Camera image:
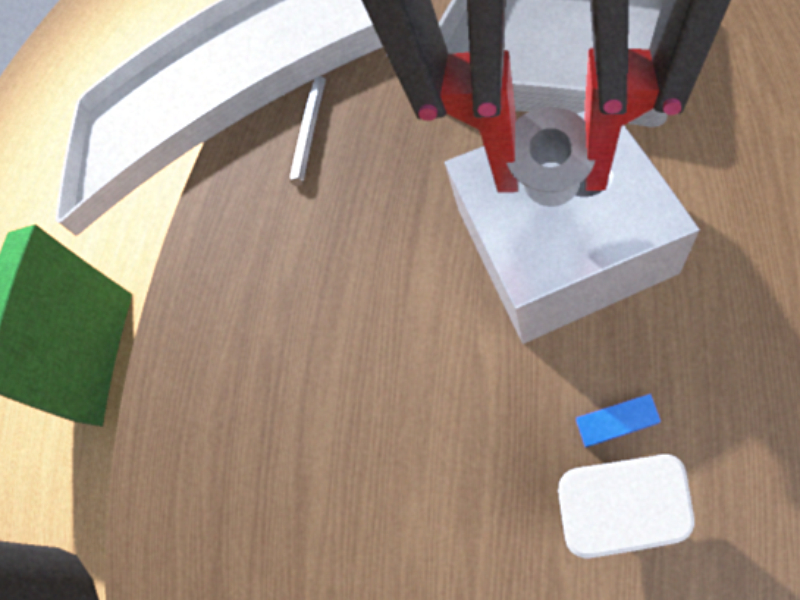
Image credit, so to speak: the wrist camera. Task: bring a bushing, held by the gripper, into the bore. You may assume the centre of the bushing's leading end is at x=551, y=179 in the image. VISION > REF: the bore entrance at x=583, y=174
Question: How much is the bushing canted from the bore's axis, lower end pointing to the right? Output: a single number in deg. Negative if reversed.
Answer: -1

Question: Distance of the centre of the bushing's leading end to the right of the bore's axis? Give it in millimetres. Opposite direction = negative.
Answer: -11.5

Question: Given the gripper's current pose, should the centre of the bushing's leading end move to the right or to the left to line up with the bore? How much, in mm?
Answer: 11.5 mm right

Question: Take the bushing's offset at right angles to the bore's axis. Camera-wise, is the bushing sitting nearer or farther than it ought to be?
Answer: nearer

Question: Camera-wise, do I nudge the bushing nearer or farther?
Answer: farther

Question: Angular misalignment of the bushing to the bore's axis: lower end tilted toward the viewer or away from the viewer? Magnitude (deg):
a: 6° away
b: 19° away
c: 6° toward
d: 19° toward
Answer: b
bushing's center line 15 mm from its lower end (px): x=551, y=164
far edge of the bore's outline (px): x=583, y=154
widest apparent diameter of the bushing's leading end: 58 px
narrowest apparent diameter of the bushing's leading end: 54 px
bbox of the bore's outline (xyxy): [556, 154, 610, 195]
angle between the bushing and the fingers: 19°
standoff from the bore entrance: 13.7 mm
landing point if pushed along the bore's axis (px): x=552, y=202
